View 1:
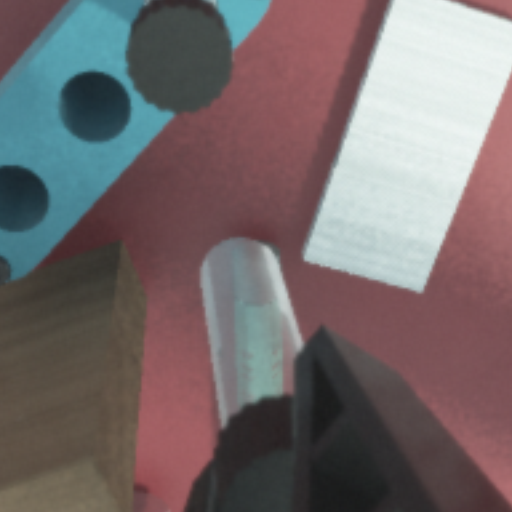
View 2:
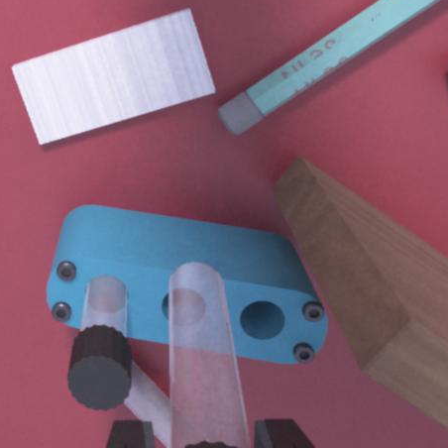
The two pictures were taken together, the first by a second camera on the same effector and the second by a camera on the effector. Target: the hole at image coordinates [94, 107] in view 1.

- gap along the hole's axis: 37.7 mm
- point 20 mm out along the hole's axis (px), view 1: [86, 138]
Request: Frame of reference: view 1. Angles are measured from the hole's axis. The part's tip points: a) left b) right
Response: a
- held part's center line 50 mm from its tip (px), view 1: [272, 418]
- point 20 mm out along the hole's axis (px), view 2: [188, 349]
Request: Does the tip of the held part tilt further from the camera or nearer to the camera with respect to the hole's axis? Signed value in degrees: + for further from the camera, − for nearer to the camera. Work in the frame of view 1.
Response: 1
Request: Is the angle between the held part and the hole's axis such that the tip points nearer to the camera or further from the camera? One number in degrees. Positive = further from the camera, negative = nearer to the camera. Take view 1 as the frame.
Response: 1
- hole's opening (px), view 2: [183, 307]
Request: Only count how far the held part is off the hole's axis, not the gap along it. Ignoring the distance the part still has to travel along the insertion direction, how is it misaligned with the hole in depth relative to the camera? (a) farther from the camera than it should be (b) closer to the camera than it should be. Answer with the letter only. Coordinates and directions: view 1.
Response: a
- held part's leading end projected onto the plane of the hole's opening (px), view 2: [184, 215]
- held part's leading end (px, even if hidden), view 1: [239, 272]
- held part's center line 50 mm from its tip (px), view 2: [210, 443]
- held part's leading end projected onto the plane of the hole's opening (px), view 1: [232, 196]
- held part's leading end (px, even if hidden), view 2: [195, 284]
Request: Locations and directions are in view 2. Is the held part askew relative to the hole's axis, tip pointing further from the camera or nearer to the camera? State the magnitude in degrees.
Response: further, 2°
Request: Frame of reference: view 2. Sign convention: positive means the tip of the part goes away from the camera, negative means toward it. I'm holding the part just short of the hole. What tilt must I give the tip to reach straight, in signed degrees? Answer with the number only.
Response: -2
